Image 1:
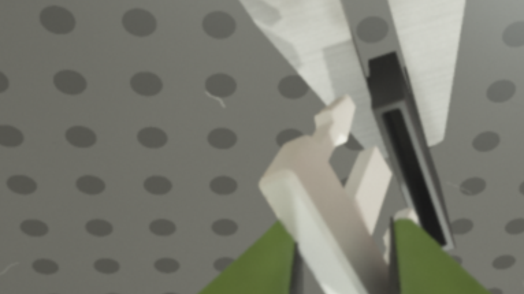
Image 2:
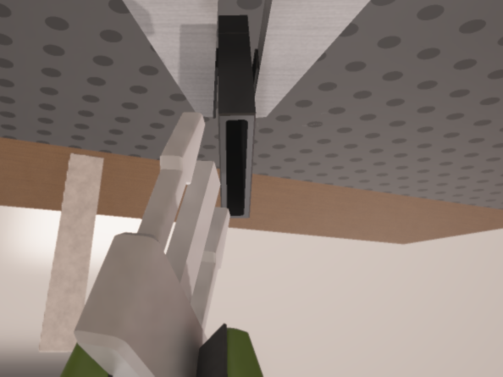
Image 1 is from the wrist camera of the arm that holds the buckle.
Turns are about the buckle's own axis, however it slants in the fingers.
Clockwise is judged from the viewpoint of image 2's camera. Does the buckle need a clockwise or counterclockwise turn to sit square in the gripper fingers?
clockwise

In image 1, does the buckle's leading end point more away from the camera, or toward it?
away

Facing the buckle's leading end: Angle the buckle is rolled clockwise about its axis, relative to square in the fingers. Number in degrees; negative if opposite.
29
